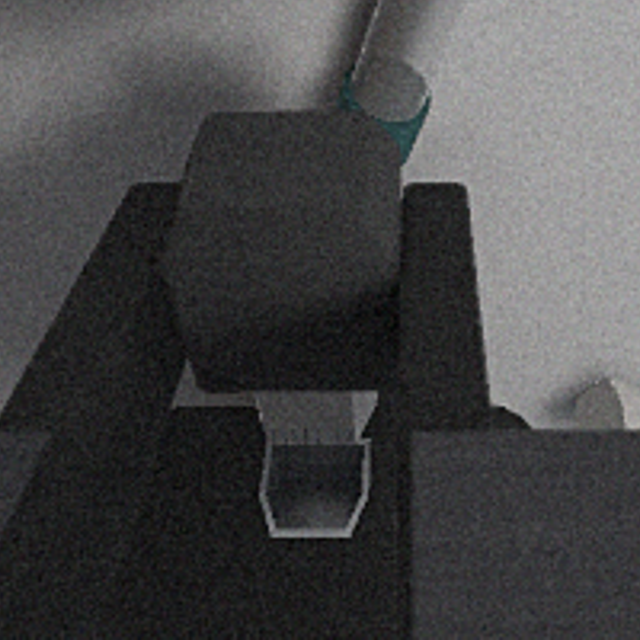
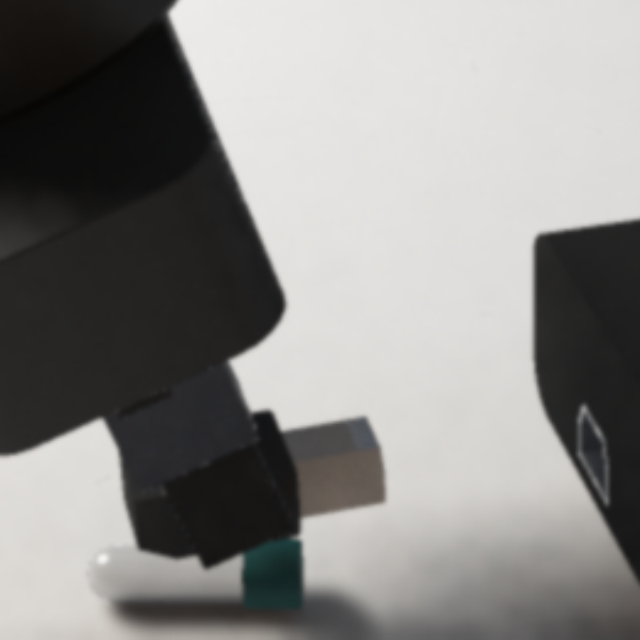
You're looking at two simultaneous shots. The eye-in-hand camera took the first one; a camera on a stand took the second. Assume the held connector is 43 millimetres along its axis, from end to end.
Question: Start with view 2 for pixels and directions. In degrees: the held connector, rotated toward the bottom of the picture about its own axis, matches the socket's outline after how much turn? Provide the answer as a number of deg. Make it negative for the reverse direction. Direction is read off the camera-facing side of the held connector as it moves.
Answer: 0

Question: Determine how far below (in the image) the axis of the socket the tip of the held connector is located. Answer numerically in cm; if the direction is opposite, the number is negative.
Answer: -0.51

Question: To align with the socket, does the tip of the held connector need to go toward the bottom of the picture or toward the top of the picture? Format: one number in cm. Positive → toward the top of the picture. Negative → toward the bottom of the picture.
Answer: -0.51

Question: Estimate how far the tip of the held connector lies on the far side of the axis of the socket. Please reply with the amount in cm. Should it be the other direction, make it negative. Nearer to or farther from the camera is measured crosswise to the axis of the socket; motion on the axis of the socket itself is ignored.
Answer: 0.05
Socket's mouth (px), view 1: (314,485)
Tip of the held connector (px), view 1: (317,395)
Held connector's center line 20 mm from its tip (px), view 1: (303,300)
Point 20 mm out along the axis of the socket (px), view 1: (304,425)
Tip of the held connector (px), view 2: (375,455)
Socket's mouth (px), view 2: (593,450)
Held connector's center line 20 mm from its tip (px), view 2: (260,476)
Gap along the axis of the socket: 3.75 cm
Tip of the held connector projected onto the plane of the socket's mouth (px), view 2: (587,421)
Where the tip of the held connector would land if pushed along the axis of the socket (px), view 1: (335,518)

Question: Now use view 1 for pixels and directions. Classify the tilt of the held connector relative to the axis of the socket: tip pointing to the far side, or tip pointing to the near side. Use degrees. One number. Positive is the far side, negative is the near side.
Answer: -1
